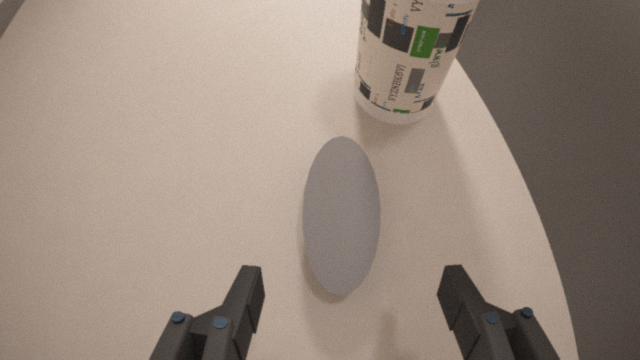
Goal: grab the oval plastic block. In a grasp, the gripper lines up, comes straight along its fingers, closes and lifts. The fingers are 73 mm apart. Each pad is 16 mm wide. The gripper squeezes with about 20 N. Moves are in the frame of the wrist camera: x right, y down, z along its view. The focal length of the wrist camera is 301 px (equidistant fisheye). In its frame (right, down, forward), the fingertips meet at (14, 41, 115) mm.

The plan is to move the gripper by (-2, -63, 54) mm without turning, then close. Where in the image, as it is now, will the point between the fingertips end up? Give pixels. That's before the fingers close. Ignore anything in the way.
(339, 140)

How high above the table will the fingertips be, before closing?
43 mm

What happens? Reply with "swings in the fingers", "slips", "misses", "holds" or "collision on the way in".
misses
